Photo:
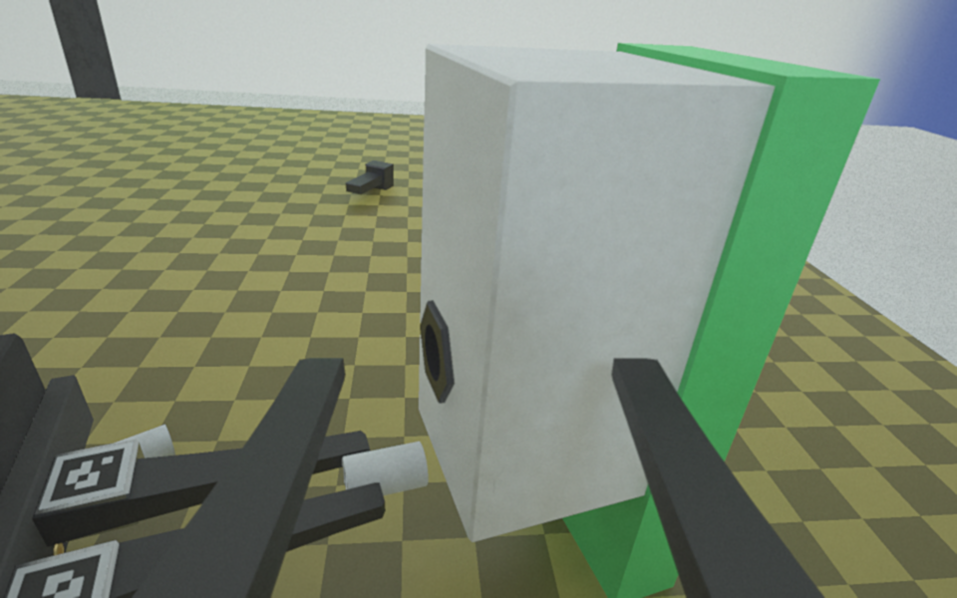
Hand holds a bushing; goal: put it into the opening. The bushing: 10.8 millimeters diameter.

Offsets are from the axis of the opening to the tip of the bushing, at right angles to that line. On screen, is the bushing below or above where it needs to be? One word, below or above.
below
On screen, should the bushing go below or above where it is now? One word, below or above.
above
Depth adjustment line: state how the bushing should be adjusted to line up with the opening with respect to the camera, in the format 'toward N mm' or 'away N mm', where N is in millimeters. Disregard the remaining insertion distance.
toward 21.6 mm
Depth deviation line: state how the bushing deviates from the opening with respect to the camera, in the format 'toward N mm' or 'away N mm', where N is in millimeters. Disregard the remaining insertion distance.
away 21.6 mm
